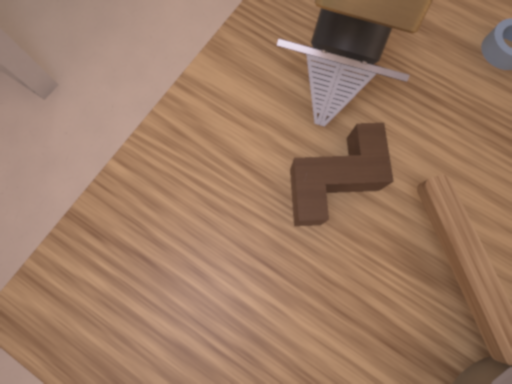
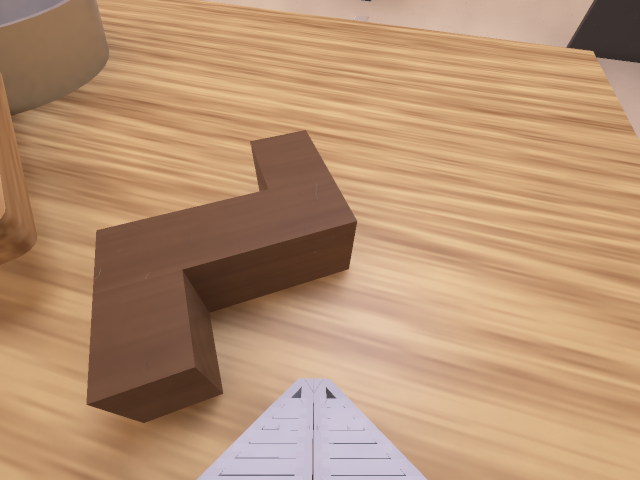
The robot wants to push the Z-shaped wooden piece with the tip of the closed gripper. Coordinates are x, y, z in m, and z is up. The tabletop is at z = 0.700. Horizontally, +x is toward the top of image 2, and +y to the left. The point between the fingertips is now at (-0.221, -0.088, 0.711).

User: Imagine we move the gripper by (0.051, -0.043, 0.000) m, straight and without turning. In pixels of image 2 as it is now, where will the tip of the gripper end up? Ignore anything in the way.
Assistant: (422, 248)

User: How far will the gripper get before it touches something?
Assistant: All the way

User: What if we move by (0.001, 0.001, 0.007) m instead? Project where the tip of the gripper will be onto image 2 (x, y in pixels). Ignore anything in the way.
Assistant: (310, 374)
